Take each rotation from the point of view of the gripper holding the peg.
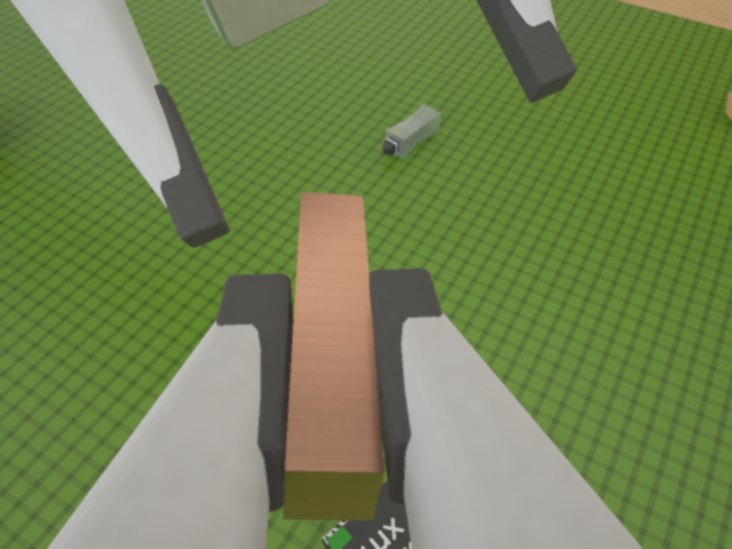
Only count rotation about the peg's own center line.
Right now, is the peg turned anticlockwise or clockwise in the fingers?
Clockwise
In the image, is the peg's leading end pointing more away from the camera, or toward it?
Away
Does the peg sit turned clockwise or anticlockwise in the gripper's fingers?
Clockwise
